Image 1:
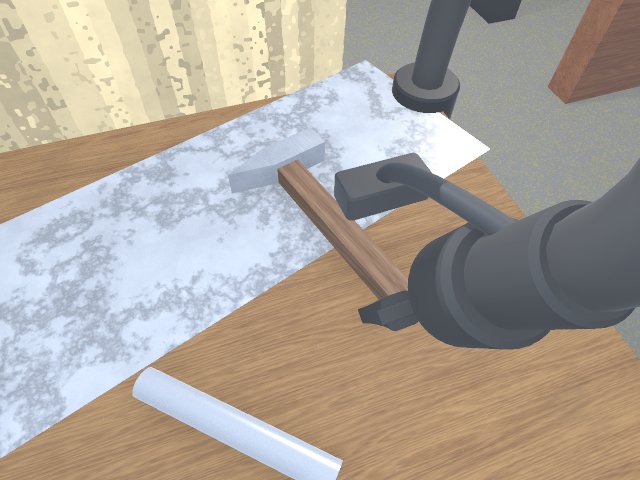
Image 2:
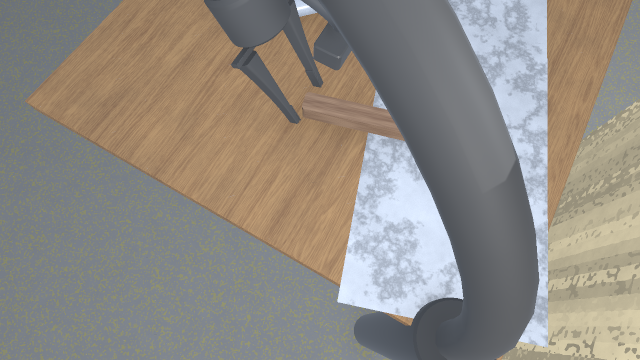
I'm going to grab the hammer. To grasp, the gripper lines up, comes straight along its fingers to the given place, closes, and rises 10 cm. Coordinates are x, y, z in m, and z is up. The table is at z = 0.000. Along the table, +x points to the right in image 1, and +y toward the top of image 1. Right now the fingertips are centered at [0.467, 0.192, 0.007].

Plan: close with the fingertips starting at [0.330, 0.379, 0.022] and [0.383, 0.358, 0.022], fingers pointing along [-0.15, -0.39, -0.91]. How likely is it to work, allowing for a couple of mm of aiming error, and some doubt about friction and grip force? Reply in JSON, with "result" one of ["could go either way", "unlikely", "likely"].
{"result": "could go either way"}
